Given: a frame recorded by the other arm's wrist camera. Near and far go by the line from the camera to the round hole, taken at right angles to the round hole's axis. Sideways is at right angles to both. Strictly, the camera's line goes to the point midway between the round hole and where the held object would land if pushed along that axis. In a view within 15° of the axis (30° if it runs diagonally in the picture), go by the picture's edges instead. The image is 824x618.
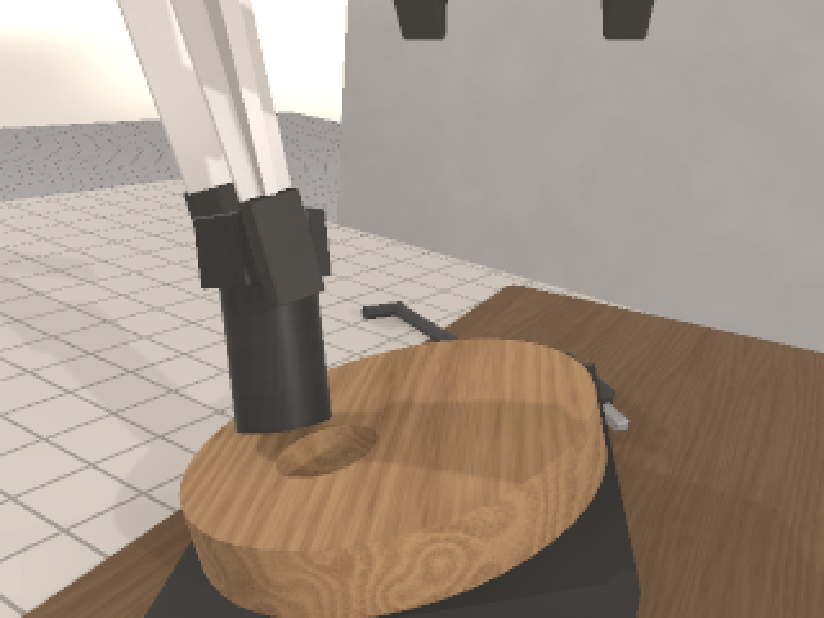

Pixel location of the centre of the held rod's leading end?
[284, 422]
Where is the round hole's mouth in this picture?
[326, 450]
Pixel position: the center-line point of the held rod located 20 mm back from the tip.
[277, 360]
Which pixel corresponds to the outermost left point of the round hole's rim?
[275, 467]
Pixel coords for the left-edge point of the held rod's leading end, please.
[235, 430]
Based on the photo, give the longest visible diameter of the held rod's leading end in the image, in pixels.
97
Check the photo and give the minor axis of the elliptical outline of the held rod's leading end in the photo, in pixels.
17
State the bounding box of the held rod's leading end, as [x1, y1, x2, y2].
[235, 412, 331, 434]
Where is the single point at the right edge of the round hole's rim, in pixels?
[376, 433]
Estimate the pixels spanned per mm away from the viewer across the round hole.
1.4
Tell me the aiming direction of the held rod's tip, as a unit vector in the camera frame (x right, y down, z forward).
[0.10, 0.99, 0.05]
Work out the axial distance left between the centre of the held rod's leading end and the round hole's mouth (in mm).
4.4
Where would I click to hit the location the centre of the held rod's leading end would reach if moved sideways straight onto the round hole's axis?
[322, 437]
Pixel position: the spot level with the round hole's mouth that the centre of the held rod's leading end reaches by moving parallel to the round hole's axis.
[288, 434]
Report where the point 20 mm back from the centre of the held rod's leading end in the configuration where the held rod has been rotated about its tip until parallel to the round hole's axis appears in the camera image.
[267, 366]
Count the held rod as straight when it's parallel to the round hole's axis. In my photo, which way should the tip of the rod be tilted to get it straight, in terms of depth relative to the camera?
Away from the camera
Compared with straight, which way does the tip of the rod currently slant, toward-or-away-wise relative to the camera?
Toward the camera
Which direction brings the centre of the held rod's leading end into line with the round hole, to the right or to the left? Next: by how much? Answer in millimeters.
9.7 mm right
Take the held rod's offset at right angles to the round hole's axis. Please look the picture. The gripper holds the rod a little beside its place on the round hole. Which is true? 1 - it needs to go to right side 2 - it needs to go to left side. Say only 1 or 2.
1
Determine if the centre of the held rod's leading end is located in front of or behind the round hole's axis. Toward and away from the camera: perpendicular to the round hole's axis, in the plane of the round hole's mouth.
behind
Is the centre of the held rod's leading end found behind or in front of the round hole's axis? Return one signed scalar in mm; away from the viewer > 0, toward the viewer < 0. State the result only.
20.1
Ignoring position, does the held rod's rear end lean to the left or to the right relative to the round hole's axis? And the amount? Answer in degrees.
9 degrees right
